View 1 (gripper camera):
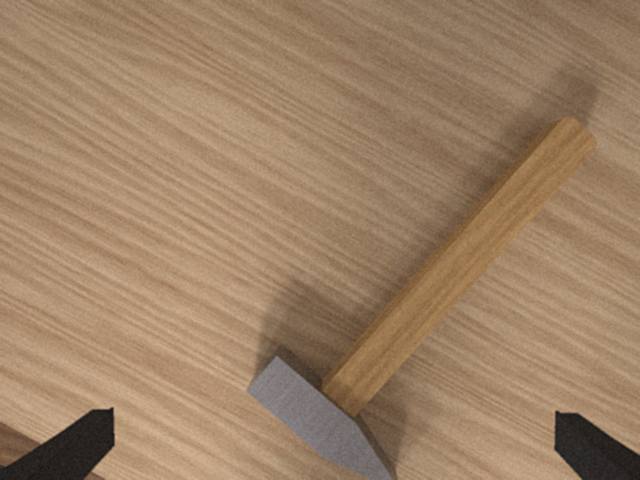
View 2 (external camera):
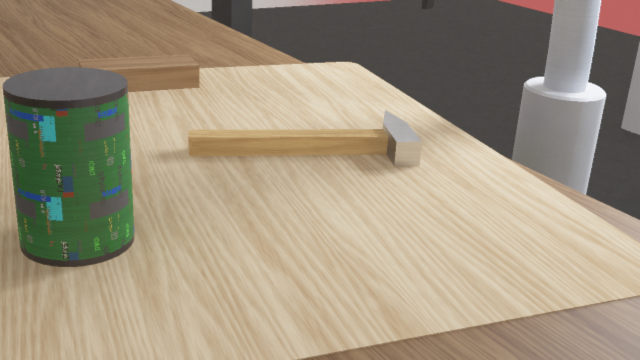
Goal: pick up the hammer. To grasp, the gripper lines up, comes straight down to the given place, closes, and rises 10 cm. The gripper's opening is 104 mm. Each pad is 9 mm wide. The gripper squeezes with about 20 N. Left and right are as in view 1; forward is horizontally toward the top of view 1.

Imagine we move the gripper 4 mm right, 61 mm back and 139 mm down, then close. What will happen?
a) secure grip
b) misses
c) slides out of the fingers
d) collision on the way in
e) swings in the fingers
a

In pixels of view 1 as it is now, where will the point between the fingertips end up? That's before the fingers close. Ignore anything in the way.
[339, 426]

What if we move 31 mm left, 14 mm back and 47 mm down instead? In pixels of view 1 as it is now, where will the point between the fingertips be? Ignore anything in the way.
[237, 406]

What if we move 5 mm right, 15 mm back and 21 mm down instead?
[349, 450]

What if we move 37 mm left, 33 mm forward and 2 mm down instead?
[178, 286]

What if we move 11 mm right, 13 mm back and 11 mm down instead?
[374, 459]
